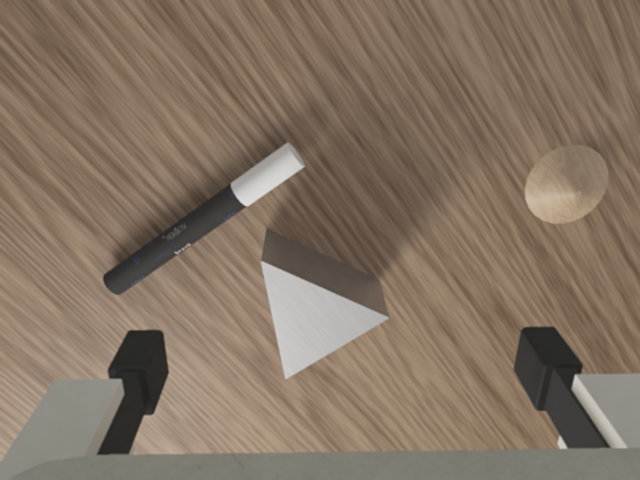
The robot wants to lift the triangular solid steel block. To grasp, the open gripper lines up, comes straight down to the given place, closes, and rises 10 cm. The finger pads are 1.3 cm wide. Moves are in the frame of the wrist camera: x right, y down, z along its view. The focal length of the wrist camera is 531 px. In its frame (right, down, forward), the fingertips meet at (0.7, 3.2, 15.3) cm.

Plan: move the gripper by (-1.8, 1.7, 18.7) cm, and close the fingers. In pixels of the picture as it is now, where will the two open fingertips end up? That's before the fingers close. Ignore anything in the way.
(222, 316) and (380, 315)

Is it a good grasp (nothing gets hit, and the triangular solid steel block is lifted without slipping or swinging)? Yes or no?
No

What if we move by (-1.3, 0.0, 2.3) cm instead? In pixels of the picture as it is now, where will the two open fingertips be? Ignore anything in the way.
(146, 337) and (451, 335)

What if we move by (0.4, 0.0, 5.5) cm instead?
(218, 322) and (474, 320)
